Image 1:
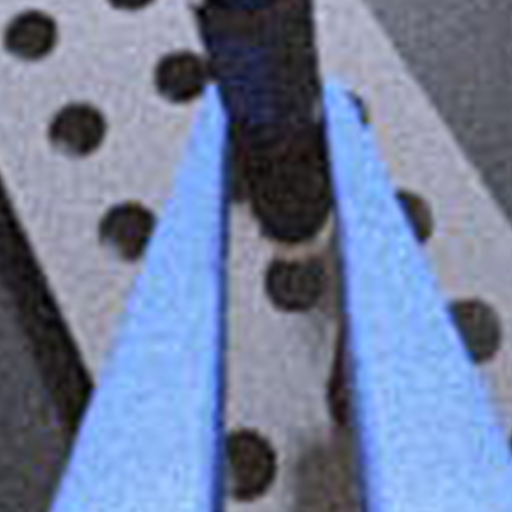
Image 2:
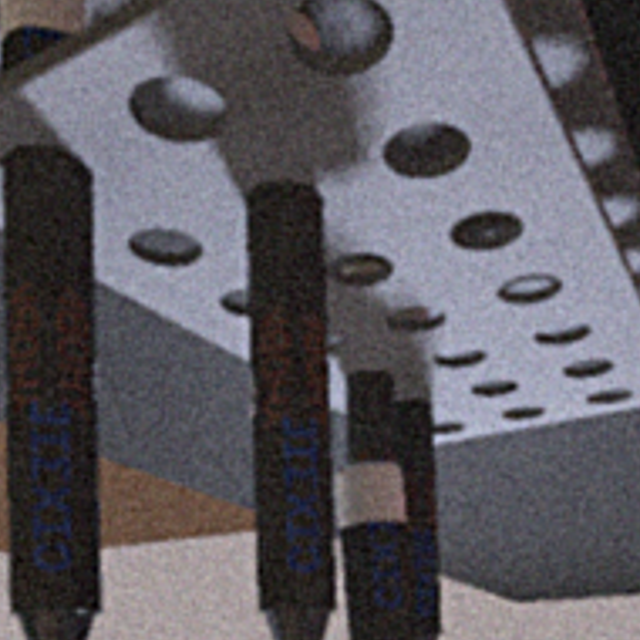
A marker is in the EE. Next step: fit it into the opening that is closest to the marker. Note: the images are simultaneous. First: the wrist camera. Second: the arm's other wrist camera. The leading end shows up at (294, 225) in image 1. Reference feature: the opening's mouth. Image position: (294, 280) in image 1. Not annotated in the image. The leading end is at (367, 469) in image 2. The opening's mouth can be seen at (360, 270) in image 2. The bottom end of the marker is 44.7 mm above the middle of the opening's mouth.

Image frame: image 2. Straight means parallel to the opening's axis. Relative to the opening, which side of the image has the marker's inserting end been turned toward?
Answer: Left
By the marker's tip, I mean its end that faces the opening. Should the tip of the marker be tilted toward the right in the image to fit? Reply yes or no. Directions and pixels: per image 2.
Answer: yes
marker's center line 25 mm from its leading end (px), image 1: (287, 188)
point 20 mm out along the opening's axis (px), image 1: (294, 260)
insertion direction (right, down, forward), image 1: [0.03, 0.44, 0.90]
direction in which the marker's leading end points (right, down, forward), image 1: [0.09, 0.44, 0.90]
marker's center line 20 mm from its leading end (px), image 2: (375, 558)
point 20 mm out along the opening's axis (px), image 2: (363, 358)
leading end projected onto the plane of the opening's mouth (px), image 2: (360, 273)
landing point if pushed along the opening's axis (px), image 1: (294, 275)
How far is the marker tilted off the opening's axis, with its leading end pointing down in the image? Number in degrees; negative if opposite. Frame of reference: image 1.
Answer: 0
